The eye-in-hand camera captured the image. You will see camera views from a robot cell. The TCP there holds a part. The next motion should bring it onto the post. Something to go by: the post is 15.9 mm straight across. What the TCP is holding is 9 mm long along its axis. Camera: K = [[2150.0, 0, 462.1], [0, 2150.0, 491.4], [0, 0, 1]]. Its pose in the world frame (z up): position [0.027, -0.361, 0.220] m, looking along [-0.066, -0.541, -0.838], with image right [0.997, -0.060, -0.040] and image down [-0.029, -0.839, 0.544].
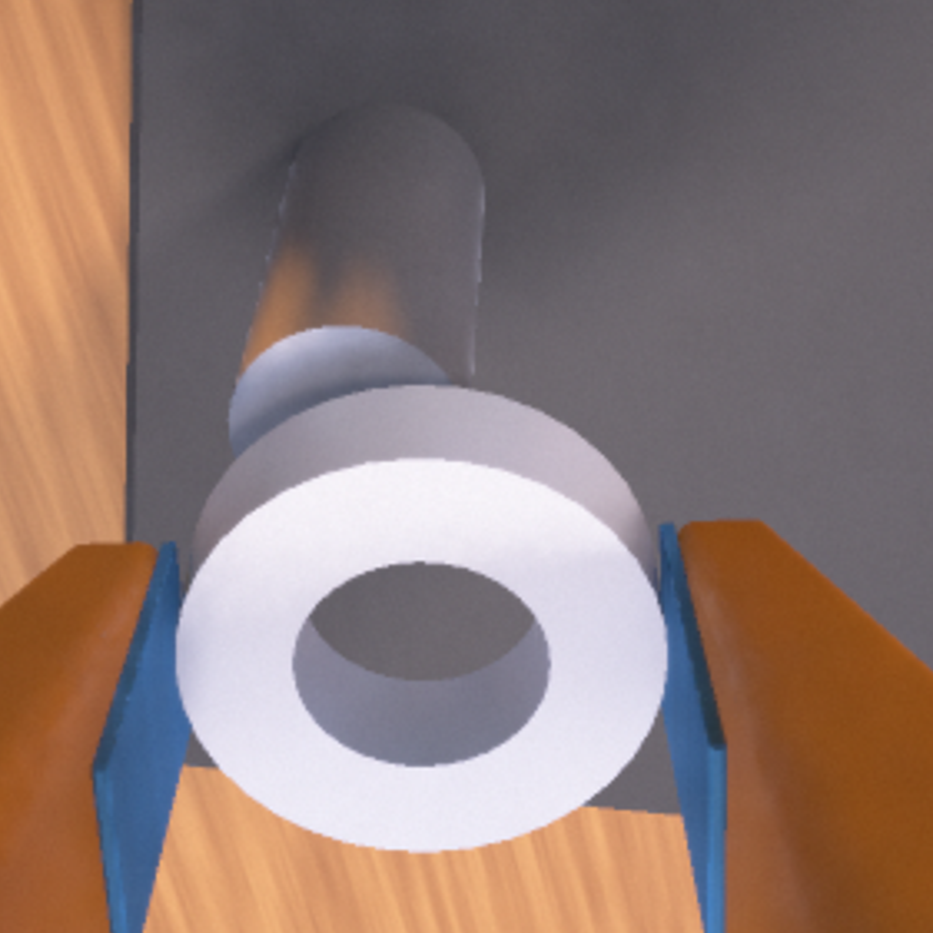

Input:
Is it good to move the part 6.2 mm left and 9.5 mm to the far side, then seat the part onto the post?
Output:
Not yet. That move goes the wrong way. Swing the part's tail end 2.8° left, pivoting on its leading end. Move the part 6.2 mm left and 9.5 mm to the near side. Then slide it straight on.
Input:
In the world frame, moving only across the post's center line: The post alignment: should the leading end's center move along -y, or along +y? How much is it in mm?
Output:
+y, 10.5 mm
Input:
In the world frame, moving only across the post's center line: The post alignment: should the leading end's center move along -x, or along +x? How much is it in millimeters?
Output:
-x, 4.4 mm
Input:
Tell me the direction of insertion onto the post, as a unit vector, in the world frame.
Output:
[0.00, 0.00, -1.00]
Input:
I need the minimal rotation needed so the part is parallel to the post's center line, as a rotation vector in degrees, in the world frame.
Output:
[0, -3, 0]
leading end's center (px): x=422, y=584
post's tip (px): x=347, y=431
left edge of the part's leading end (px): x=189, y=562
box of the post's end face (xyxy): [228, 326, 467, 531]
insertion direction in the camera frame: [0.04, -0.54, 0.84]
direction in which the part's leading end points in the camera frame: [-0.01, -0.54, 0.84]
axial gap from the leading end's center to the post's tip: 2.9 mm
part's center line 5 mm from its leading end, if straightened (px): x=418, y=628
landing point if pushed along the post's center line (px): x=424, y=560
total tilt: 2.8°
